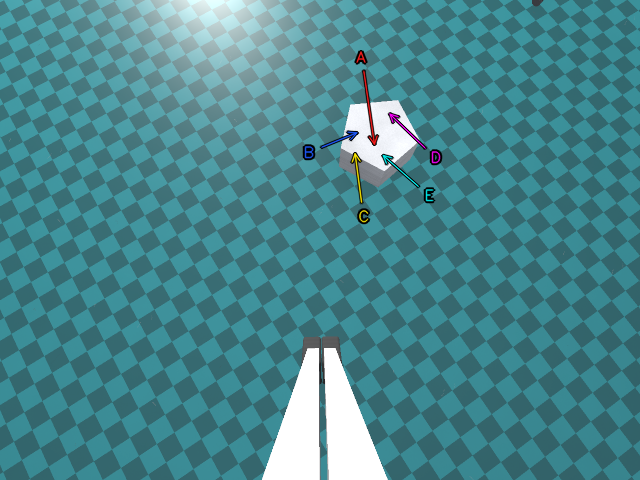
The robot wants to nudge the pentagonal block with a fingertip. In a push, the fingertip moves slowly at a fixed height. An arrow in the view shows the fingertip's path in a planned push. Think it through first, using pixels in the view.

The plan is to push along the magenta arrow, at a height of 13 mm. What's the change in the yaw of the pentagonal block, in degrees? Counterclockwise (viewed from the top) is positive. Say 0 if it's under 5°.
Center of mass: (375, 142)
Path: (425, 148) to (390, 114)
Looking along the push, its line passes 28 mm right of the center of mass.
Pushing on the right turns it counterclockwise.
Answer: 41
